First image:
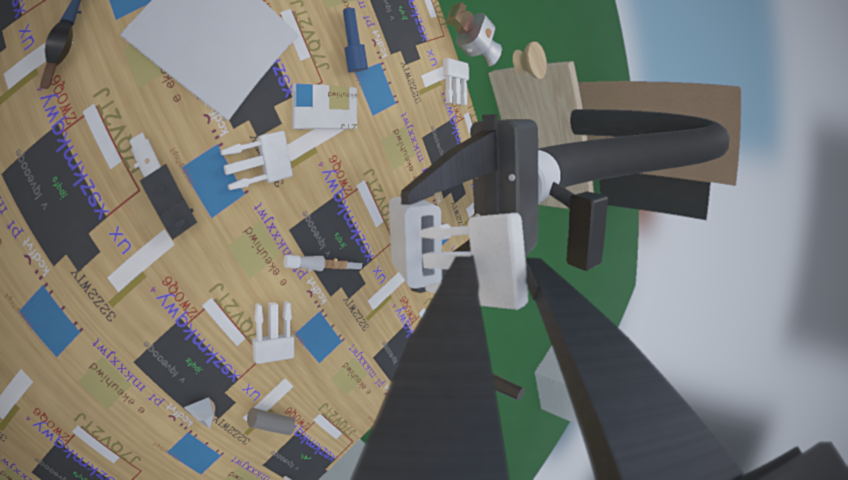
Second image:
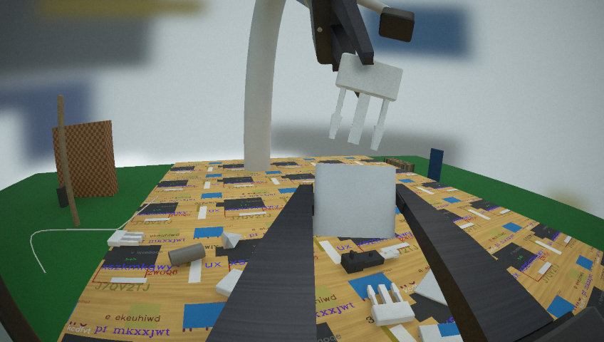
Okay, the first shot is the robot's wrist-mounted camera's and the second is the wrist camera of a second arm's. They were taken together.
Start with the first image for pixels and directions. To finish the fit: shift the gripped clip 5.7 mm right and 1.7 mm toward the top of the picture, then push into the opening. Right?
Not yet. Tilt the gripped clip's back end 26 degrees left and 12 degrees toward the bottom of the picture, pivoting on its tip. Then make that move, and push it straight in.
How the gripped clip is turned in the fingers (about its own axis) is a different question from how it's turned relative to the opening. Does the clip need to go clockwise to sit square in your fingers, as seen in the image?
Yes
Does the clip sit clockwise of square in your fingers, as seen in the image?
No
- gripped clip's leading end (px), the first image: (427,260)
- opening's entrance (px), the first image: (428,246)
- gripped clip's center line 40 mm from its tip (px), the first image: (499,261)
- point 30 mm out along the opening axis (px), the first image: (450,264)
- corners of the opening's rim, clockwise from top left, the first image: (420,215), (433,214), (434,275), (422,276)
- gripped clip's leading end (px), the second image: (352,143)
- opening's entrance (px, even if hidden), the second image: (356,168)
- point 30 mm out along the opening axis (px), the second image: (356,117)
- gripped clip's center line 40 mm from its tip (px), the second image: (369,76)
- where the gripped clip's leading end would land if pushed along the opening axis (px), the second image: (352,170)
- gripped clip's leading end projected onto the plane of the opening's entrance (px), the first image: (417,250)
